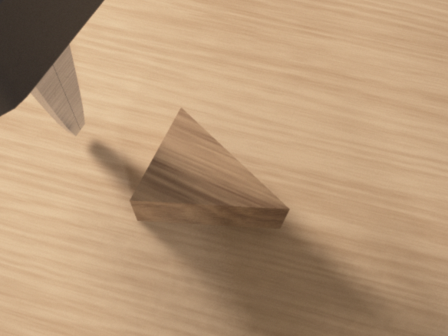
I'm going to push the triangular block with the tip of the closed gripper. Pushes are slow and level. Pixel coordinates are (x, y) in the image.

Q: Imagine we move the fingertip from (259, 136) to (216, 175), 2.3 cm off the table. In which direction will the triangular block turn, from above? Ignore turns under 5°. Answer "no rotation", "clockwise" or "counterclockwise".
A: clockwise
